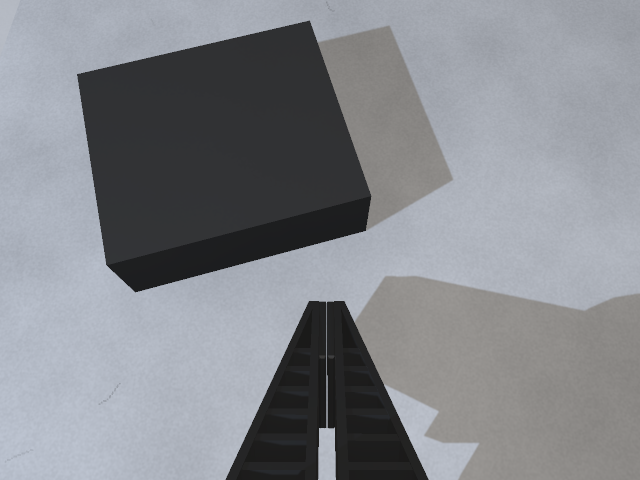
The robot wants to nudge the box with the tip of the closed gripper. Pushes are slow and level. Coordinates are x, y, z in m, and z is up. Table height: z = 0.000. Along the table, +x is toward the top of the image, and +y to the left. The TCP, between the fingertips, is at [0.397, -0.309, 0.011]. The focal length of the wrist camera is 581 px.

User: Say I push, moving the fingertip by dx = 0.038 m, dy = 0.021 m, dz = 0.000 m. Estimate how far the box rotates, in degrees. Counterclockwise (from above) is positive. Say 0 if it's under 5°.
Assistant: 0

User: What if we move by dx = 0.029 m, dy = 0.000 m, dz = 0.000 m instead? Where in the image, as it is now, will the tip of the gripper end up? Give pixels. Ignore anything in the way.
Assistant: [326, 221]

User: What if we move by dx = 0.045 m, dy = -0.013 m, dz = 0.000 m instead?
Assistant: [376, 165]
